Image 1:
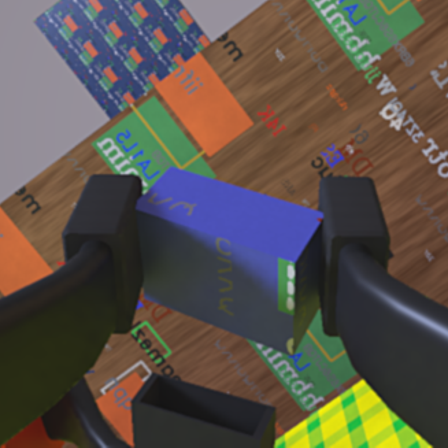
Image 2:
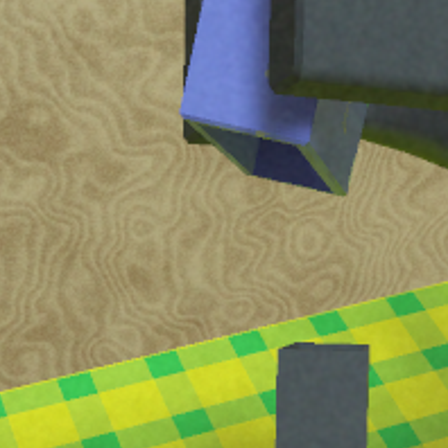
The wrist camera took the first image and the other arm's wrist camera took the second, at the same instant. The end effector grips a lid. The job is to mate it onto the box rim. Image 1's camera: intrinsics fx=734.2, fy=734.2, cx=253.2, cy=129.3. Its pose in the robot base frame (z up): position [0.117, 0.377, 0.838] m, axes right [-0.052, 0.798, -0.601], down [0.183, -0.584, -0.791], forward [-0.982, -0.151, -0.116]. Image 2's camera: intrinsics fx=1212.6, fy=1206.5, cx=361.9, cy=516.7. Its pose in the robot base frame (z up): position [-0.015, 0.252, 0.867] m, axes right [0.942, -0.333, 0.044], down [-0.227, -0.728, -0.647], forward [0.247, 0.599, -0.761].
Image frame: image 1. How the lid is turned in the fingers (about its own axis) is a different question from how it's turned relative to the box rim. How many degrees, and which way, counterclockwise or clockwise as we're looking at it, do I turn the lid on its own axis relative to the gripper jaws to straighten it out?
26 degrees counterclockwise
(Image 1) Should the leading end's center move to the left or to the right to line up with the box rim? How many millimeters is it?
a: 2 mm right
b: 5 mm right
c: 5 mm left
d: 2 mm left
c
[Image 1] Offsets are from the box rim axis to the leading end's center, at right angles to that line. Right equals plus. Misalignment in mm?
5 mm
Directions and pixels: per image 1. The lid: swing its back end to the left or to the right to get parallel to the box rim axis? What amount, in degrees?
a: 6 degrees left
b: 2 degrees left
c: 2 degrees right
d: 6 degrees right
c
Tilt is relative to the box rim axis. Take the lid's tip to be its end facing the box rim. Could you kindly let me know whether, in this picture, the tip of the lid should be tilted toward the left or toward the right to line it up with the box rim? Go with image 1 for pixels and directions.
The tip should be tilted toward the left.
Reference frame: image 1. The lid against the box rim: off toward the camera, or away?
away
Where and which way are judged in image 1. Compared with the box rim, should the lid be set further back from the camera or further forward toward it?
Further forward
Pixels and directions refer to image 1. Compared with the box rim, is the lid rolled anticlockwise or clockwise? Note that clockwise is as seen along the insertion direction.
clockwise
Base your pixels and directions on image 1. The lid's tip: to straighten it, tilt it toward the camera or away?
Toward, by 12°.
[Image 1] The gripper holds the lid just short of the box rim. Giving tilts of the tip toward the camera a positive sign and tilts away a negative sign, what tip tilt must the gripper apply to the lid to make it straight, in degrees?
+12°
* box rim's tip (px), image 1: (203, 404)
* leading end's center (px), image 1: (232, 303)
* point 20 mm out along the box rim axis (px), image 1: (201, 297)
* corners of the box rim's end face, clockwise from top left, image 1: (152, 371), (276, 407), (260, 440), (130, 401)
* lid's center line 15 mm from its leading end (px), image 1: (228, 230)
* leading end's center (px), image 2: (271, 161)
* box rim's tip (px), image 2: (328, 346)
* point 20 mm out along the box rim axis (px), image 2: (334, 111)
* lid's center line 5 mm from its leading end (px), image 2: (284, 105)
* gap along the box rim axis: 16 mm
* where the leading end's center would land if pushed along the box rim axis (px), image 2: (268, 343)
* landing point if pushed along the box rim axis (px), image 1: (231, 385)
